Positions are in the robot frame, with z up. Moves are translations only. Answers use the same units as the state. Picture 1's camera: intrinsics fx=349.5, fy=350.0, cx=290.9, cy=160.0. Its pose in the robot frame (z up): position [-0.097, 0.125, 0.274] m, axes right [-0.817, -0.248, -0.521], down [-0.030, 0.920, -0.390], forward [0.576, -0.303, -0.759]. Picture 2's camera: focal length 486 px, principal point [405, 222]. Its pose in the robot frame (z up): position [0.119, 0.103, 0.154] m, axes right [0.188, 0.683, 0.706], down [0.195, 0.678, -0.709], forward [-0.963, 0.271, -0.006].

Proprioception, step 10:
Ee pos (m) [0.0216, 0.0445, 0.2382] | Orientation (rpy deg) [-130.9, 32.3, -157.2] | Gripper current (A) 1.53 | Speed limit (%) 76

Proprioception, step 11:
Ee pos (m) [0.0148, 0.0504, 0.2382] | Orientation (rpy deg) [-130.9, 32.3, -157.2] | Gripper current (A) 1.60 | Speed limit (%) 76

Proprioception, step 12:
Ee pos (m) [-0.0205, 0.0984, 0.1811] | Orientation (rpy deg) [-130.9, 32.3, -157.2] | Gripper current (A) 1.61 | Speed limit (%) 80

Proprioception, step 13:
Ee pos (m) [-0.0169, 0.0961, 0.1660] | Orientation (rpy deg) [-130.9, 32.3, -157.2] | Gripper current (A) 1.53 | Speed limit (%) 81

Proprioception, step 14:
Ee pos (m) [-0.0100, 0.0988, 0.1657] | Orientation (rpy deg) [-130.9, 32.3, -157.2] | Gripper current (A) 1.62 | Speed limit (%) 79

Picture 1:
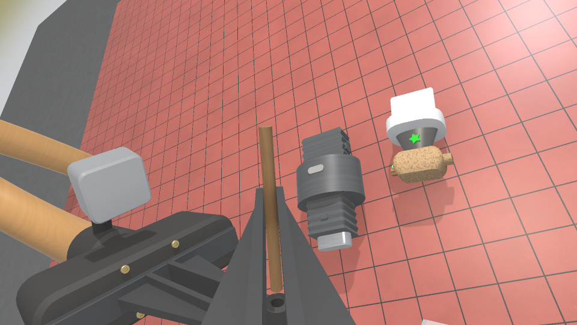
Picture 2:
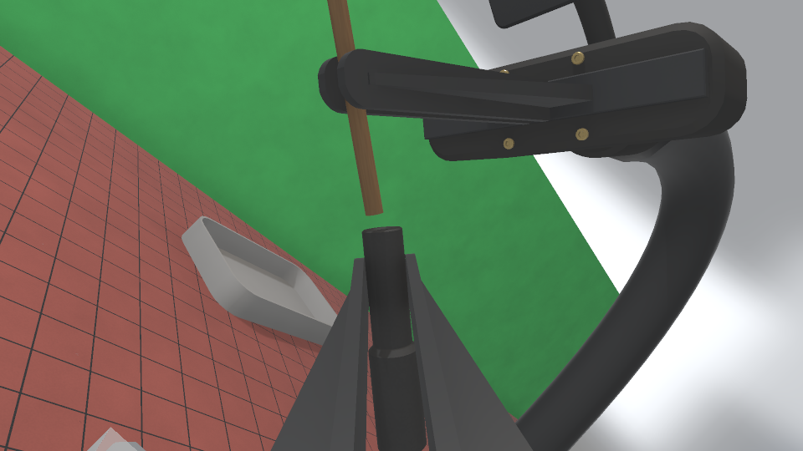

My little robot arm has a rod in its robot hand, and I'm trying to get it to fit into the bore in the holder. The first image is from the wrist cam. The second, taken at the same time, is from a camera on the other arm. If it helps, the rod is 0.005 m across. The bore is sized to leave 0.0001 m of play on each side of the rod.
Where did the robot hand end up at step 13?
[-0.0169, 0.0961, 0.1660]
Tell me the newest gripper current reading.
1.62 A
